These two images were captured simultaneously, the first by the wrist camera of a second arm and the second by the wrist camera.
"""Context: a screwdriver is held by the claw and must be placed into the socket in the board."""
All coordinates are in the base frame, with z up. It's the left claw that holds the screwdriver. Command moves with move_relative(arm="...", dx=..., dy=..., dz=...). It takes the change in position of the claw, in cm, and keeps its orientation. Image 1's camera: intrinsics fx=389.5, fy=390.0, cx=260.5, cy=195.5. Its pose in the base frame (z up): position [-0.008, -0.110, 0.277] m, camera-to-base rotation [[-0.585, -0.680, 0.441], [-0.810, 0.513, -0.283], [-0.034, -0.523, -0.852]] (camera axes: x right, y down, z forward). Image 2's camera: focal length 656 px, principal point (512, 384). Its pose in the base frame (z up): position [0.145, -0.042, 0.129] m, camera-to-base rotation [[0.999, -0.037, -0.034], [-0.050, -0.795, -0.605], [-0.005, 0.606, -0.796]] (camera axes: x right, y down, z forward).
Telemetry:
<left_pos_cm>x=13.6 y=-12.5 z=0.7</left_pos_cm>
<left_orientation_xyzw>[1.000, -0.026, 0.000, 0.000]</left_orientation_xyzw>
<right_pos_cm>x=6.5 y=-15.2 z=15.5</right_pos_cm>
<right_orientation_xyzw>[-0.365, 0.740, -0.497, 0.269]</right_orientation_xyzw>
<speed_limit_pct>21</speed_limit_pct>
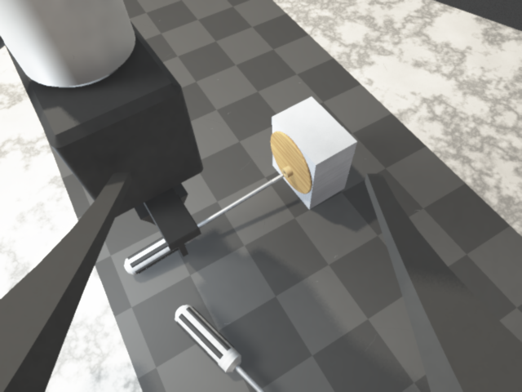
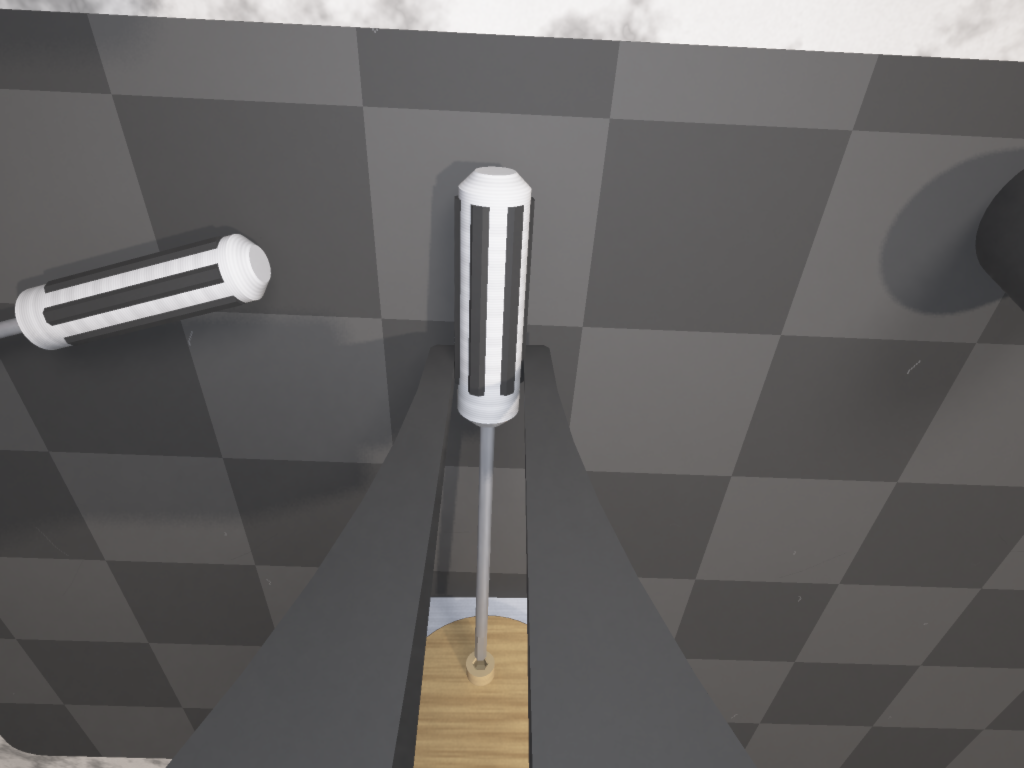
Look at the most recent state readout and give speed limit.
21%
